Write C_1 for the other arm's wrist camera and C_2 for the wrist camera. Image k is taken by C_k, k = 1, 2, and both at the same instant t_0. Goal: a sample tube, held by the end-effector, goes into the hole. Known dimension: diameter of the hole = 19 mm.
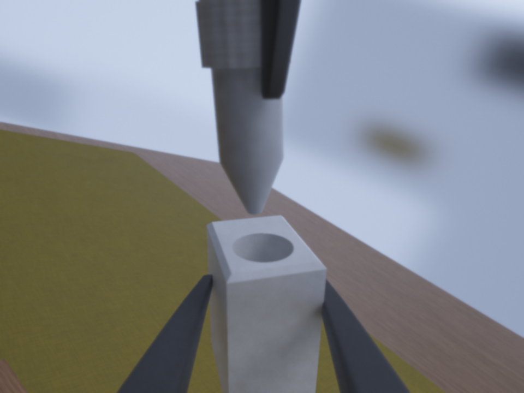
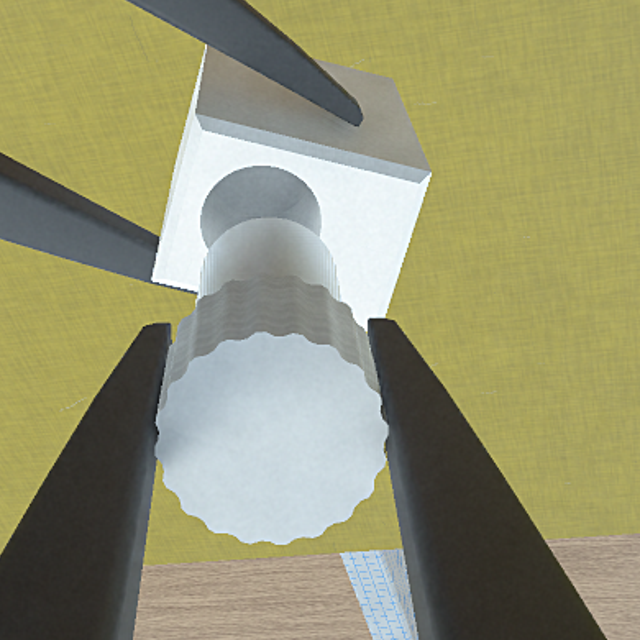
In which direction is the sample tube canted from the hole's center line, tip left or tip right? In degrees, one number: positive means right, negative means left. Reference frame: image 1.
3

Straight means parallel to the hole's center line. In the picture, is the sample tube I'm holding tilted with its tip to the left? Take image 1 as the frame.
No

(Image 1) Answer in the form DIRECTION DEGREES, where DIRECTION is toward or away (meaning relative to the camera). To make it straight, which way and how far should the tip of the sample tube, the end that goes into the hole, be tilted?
toward 2

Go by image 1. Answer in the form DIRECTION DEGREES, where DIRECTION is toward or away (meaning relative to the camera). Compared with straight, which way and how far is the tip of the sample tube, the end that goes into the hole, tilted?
away 2

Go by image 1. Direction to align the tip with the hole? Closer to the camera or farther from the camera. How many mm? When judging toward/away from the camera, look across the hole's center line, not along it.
1 mm farther

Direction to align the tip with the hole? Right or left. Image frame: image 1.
Right

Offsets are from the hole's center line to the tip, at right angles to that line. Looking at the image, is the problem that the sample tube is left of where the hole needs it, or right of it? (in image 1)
It's left of it.
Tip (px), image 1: (254, 211)
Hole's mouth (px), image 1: (263, 246)
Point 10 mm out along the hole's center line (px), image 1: (263, 216)
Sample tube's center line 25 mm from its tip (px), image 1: (249, 126)
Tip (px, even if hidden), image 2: (267, 239)
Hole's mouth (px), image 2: (261, 222)
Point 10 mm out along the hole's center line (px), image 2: (261, 250)
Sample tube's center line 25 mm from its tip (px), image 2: (269, 311)
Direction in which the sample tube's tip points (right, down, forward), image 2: [-0.02, -0.21, 0.98]
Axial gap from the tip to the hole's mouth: 12 mm
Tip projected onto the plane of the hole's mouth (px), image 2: (267, 206)
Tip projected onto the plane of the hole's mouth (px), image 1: (254, 247)

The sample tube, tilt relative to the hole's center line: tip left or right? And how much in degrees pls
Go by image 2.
0 degrees
